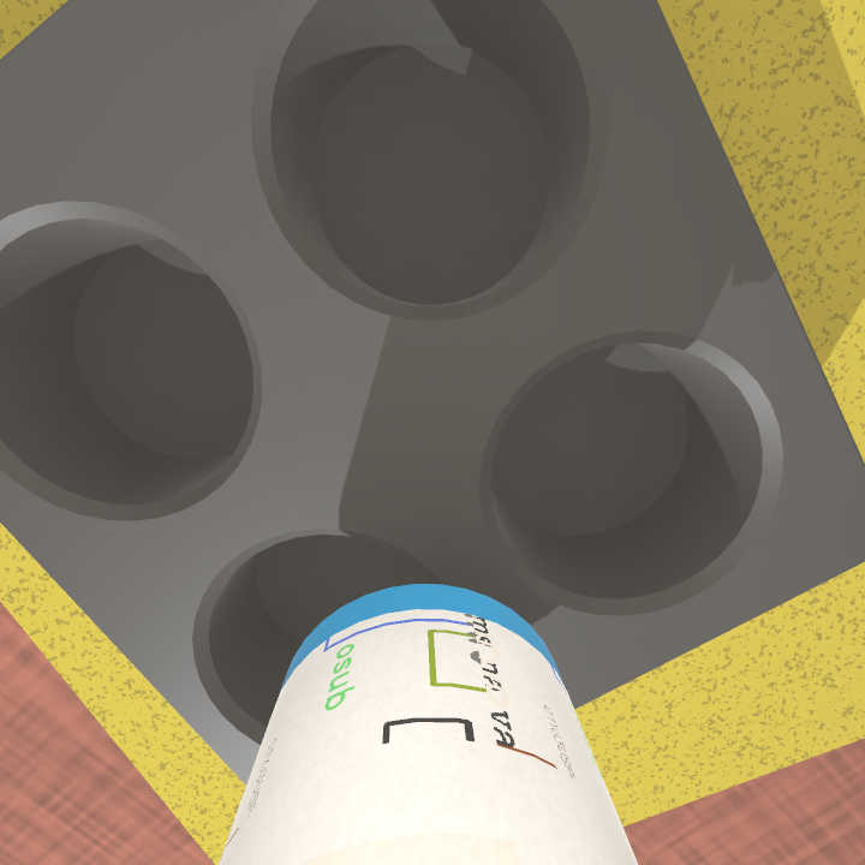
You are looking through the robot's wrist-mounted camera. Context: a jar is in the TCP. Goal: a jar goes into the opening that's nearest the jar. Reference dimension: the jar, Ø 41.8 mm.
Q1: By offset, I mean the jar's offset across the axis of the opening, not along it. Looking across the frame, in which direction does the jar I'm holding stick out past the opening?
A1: To the right.

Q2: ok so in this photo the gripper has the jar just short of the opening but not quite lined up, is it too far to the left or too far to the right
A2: too far to the right

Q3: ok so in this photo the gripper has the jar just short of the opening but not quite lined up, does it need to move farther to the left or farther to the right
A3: farther to the left

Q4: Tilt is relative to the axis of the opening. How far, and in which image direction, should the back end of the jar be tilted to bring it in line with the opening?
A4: 2° to the left

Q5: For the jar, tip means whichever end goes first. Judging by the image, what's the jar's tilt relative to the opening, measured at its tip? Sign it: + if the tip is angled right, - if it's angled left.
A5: -2°

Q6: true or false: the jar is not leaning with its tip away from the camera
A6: false

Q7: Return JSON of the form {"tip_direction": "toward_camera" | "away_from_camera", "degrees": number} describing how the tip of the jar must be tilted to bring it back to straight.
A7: {"tip_direction": "toward_camera", "degrees": 2}

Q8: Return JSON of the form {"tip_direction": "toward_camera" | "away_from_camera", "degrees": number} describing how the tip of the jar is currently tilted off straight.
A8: {"tip_direction": "away_from_camera", "degrees": 2}

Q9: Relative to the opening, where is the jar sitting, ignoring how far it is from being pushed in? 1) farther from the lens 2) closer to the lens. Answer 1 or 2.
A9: 2

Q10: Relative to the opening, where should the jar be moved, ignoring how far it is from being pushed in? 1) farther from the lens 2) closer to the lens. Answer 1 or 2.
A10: 1

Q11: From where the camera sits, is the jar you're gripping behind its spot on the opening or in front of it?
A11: In front
